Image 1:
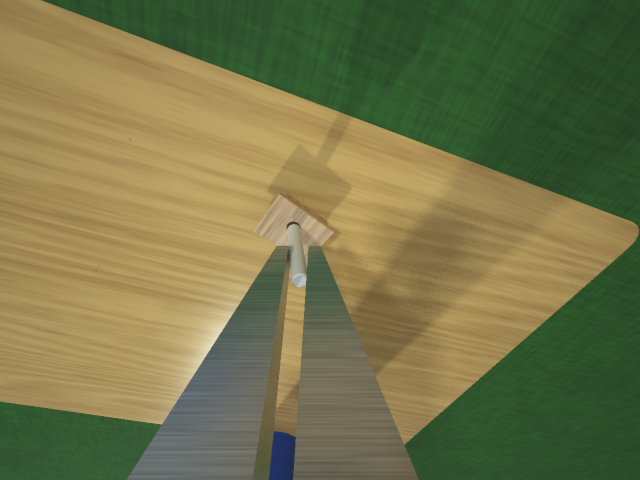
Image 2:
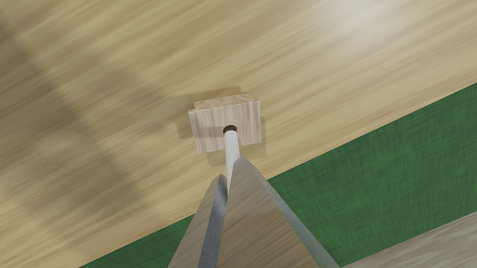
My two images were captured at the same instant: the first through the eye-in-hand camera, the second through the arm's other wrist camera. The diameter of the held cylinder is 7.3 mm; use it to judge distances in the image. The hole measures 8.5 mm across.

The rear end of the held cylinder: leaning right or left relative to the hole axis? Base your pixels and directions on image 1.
Right
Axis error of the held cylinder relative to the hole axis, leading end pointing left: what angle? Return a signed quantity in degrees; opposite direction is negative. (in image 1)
9
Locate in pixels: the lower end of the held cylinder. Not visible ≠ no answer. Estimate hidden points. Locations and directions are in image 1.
[293, 229]
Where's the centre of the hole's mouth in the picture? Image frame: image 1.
[293, 228]
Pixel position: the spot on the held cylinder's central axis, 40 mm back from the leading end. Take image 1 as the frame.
[298, 272]
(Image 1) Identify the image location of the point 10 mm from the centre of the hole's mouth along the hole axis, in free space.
[291, 236]
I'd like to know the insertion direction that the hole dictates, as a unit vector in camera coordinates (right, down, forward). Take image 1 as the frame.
[0.00, -0.51, 0.86]
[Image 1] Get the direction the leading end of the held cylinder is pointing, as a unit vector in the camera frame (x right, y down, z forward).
[-0.16, -0.50, 0.85]
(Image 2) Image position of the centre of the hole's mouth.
[230, 131]
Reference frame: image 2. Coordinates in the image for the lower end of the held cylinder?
[230, 134]
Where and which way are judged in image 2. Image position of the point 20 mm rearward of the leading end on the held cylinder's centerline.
[233, 160]
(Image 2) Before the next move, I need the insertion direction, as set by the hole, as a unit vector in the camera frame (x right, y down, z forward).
[-0.19, -0.58, 0.79]
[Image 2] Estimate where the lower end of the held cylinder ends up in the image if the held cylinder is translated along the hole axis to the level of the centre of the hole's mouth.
[230, 132]
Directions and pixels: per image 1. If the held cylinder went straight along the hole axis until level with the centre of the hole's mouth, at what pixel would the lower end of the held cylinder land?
[294, 227]
